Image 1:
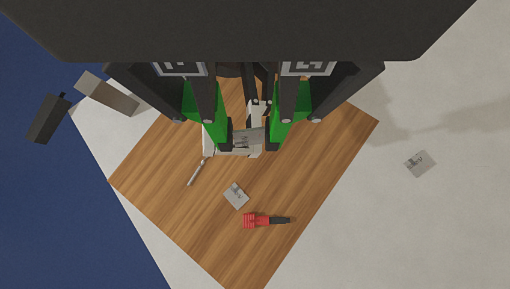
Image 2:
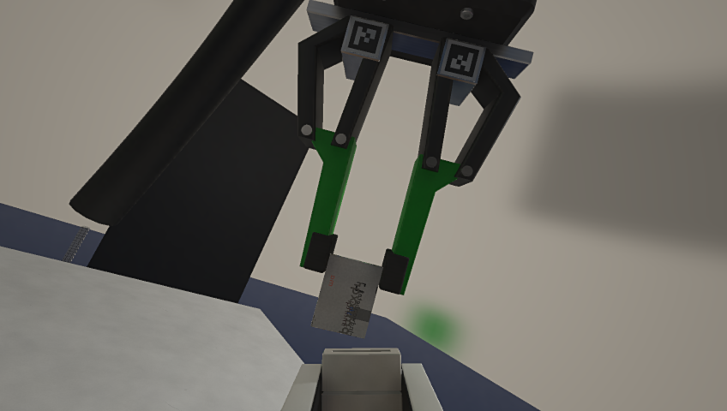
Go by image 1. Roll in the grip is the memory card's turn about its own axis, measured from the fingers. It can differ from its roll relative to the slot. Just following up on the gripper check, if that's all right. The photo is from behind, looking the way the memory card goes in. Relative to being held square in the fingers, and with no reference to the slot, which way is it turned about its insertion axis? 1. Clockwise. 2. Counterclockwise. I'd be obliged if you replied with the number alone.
2
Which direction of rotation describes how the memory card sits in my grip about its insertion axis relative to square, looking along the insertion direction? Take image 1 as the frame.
Counterclockwise
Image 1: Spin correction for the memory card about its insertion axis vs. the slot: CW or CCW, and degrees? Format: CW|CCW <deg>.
CW 7
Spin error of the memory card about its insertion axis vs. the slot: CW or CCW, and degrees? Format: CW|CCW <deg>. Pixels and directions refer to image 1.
CCW 7
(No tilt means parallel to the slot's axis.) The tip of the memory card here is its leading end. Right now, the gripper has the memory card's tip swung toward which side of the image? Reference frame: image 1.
Right
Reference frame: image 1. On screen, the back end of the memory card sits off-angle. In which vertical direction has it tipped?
Up
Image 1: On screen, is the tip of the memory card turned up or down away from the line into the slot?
down
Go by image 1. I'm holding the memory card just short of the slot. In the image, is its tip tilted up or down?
Down
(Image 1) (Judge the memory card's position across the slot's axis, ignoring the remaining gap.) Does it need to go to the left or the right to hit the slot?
left
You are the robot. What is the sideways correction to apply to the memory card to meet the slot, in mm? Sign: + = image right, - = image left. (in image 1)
-10 mm
